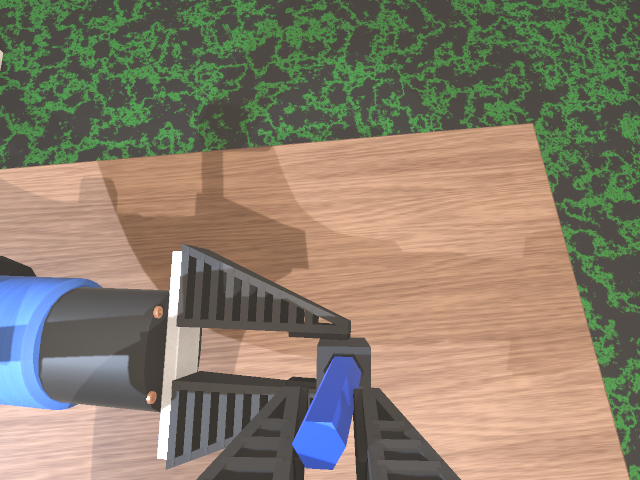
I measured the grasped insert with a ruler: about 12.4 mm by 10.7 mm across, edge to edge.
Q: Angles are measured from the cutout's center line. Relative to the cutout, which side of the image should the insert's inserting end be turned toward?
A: Left
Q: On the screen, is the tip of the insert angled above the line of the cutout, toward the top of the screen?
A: Yes
